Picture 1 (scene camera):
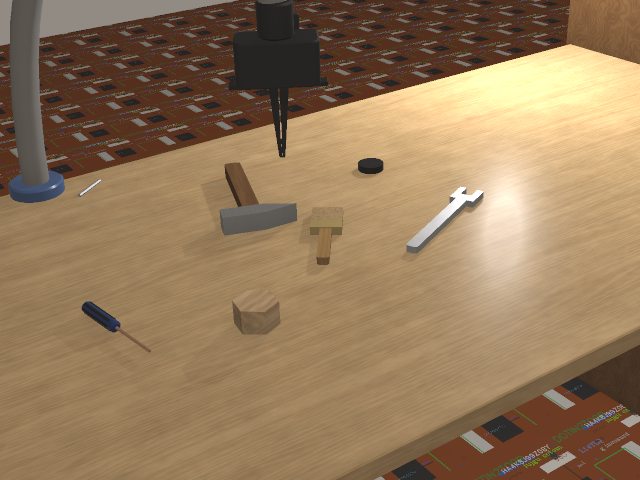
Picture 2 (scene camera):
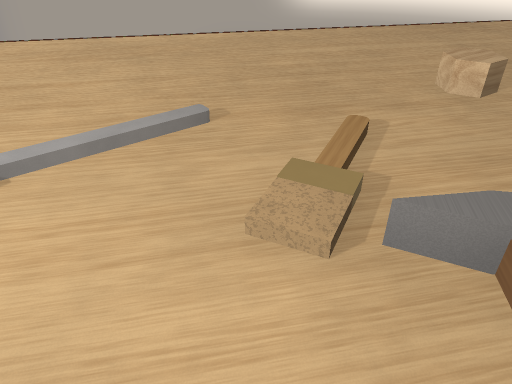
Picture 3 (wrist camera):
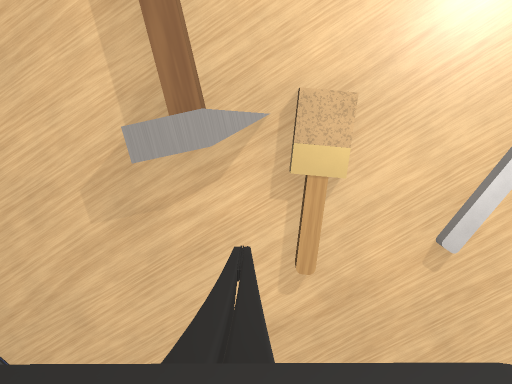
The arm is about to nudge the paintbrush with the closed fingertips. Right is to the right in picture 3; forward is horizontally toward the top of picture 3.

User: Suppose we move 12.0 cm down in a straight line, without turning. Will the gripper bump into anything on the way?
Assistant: No.
